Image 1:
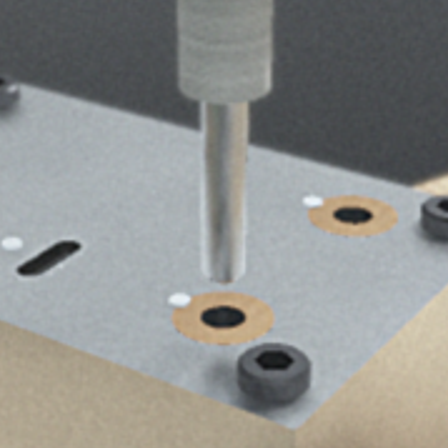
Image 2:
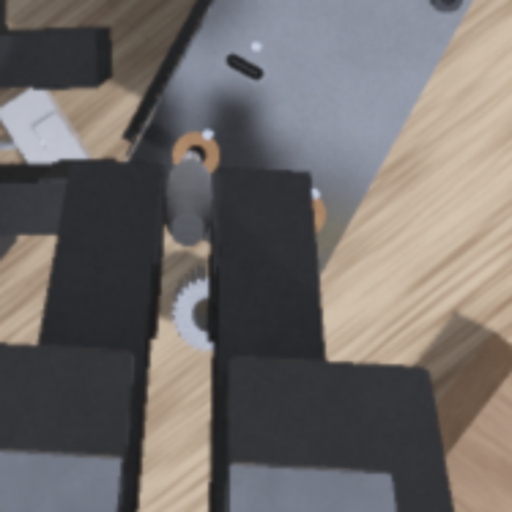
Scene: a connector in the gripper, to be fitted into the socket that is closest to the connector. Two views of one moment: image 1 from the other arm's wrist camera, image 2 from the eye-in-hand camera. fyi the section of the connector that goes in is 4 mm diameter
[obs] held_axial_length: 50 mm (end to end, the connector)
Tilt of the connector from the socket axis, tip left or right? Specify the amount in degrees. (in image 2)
0.0 degrees
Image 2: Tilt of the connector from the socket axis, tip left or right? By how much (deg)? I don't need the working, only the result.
0.0 degrees
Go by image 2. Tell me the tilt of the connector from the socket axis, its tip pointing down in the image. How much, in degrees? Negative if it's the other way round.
0.0
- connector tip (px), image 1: x=223, y=276
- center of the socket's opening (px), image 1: x=223, y=317
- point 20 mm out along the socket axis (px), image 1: x=224, y=116
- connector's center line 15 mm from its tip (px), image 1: x=224, y=120
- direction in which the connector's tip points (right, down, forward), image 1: [0.00, 0.79, 0.61]
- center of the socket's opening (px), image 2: x=196, y=155
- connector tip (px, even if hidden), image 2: x=190, y=160
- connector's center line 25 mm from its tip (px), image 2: x=189, y=188
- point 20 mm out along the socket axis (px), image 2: x=195, y=175
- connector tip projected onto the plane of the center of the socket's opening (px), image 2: x=191, y=155
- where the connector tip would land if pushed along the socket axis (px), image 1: x=223, y=323
